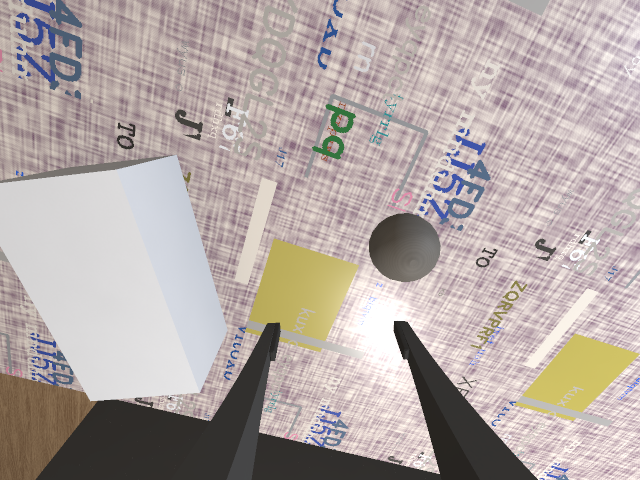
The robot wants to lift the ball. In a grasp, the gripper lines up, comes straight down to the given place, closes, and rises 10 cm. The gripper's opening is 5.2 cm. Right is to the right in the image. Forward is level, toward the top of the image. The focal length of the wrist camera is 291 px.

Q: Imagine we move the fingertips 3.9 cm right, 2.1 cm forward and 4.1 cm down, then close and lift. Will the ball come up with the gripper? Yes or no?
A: Yes

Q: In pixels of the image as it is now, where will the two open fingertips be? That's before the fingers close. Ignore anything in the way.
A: [357, 249] and [450, 247]

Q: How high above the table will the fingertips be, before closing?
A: 2.1 cm
